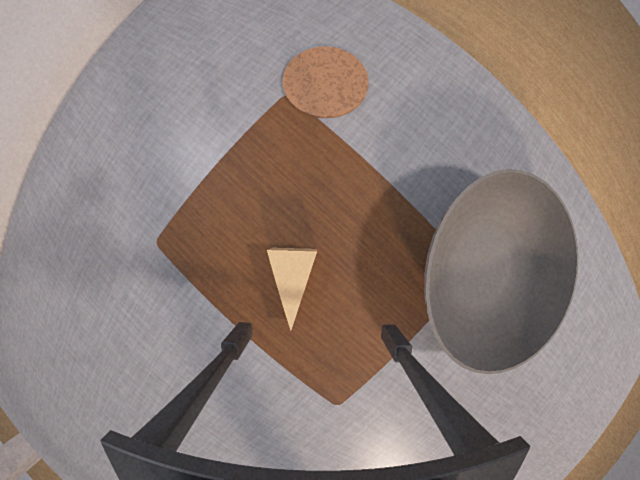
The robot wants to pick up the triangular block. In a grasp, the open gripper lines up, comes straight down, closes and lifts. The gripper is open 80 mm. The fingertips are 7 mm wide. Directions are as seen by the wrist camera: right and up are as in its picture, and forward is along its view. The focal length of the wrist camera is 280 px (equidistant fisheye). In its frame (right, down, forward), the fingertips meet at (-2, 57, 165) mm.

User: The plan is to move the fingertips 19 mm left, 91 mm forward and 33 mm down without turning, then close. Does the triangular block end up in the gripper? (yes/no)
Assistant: no

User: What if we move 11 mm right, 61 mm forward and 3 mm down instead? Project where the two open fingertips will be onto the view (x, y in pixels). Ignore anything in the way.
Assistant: (283, 310) and (379, 311)

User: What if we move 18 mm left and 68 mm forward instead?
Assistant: (250, 304) and (343, 307)

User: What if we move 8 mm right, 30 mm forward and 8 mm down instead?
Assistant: (272, 327) and (382, 328)

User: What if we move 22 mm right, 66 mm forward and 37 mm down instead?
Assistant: (296, 346) and (387, 346)

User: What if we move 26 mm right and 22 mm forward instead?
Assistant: (297, 321) and (410, 320)

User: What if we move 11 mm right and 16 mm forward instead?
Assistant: (274, 323) and (392, 323)

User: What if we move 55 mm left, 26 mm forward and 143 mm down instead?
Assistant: (214, 456) and (300, 465)

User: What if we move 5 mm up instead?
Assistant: (252, 321) and (381, 323)
